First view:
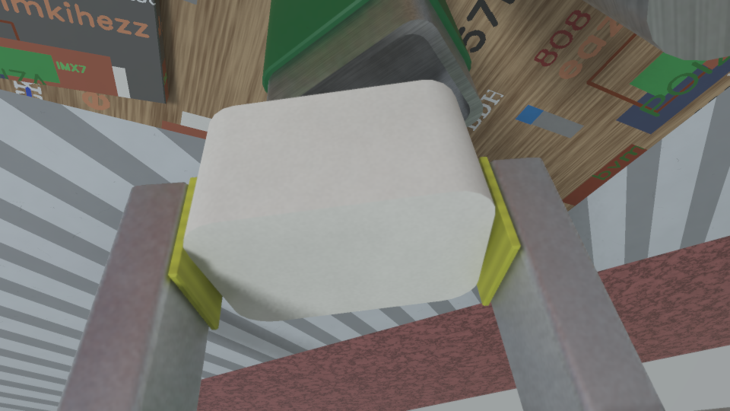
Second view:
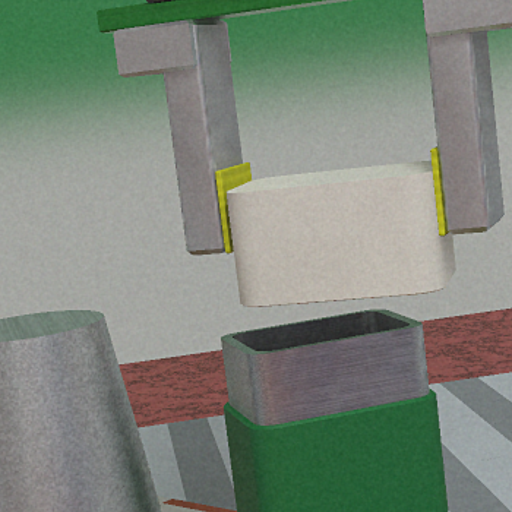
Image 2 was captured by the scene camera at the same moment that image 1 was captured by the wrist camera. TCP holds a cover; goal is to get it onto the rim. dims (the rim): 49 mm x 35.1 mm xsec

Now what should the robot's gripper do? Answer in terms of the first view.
Twist the cover 30 degrees counterclockwise, as seen from its rear end. Move the cover 9 mm right and 2 mm closer to the camera. Then guide it straight on.

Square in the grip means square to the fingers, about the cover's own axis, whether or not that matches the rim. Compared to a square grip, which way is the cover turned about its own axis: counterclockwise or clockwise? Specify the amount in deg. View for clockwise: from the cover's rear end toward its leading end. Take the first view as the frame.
5 degrees counterclockwise

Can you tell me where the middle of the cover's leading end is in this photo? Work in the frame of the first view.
x=341, y=160

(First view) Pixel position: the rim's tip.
x=374, y=121

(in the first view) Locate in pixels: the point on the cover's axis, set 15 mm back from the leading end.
x=344, y=209

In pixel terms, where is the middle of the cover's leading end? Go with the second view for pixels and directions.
x=350, y=287

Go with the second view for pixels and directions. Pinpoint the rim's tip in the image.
x=319, y=330

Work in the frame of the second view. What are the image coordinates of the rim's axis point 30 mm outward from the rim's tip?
x=306, y=220

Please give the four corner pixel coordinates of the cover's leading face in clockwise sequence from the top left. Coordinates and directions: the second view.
x=233, y=309, x=269, y=282, x=459, y=266, x=443, y=292

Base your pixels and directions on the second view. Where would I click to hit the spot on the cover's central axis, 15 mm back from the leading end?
x=343, y=231

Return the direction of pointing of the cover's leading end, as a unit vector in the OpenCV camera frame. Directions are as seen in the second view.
[0.12, 0.98, 0.17]

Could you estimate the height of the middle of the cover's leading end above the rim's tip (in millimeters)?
11

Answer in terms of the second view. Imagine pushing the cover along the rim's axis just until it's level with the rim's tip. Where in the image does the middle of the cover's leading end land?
x=354, y=326

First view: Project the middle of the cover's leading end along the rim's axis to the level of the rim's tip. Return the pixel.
x=338, y=130
